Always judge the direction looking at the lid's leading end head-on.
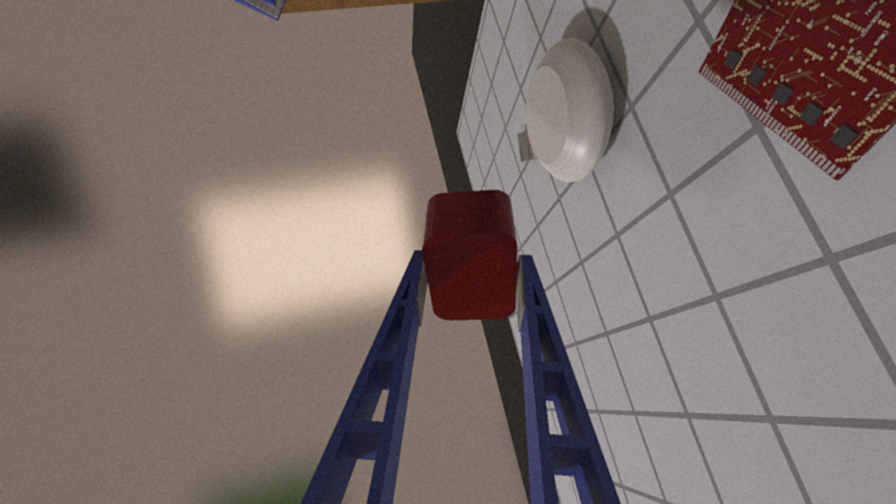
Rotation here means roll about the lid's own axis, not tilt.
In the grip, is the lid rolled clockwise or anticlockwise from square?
clockwise
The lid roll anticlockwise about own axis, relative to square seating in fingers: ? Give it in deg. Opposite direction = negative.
-5
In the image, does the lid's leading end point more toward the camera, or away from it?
away
